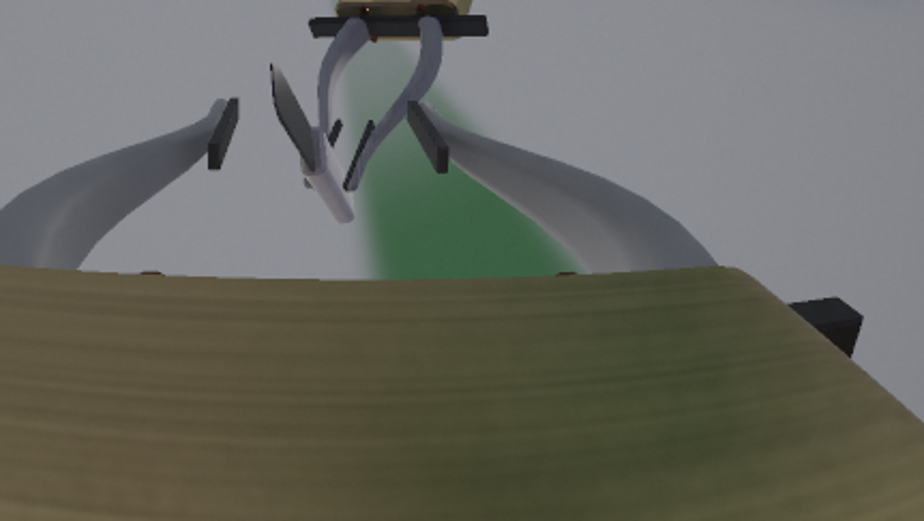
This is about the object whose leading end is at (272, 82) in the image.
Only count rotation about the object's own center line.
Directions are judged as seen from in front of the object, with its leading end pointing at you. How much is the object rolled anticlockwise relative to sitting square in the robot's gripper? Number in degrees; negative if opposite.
+17.5

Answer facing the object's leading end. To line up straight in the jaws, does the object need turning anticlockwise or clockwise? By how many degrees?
clockwise, 17.5°
